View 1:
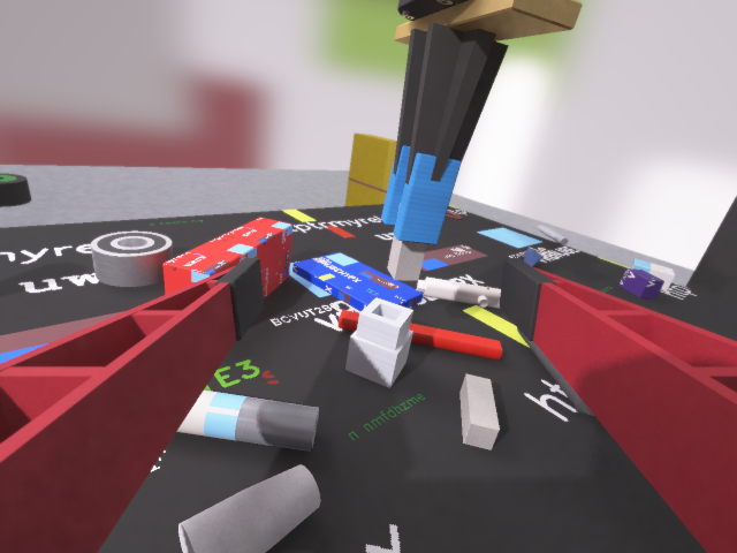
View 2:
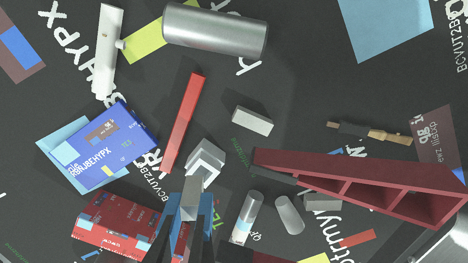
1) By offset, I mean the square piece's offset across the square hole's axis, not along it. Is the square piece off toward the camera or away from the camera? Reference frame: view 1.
away from the camera
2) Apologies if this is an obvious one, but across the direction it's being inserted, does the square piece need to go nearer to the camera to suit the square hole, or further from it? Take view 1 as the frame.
nearer
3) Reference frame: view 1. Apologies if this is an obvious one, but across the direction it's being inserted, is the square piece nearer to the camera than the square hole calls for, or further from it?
further
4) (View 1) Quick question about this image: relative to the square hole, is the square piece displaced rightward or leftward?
It's displaced rightward.
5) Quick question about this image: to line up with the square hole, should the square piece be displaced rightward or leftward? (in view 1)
It should be displaced leftward.
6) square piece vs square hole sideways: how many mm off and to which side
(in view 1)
3.6 mm, right
